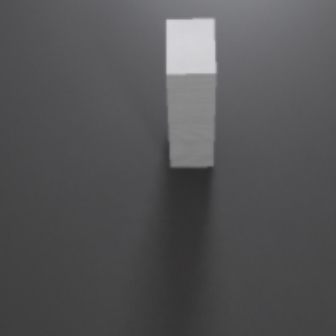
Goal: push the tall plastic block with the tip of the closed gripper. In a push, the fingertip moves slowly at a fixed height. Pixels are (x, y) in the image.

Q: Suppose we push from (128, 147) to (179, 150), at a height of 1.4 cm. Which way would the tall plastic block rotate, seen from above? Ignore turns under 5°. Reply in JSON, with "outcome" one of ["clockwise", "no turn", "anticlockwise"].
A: {"outcome": "anticlockwise"}
